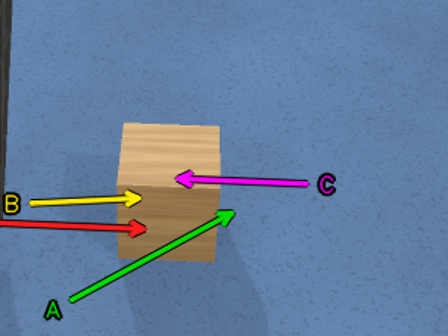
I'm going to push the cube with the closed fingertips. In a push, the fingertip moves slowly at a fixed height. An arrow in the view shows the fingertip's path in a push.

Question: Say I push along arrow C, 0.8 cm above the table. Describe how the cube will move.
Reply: It slides, and turns counterclockwise by about 30° (seen from above).

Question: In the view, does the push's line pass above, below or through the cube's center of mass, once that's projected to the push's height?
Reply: Above it

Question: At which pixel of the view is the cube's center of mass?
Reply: (168, 192)

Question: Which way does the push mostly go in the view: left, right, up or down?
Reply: left

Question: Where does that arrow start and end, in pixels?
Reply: From (306, 183) to (178, 178)
